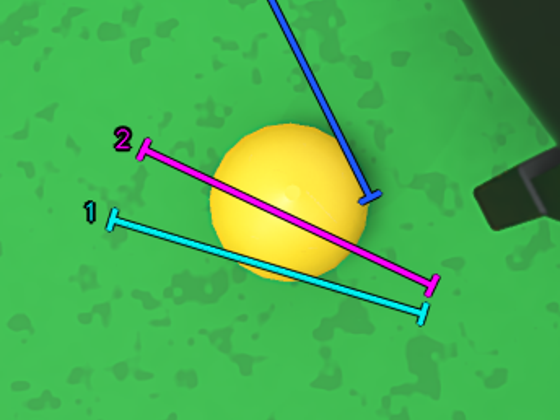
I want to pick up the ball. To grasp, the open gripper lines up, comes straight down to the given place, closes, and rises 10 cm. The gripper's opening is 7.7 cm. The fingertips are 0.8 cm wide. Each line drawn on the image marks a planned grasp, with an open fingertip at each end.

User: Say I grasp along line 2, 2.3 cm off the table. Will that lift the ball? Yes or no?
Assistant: Yes
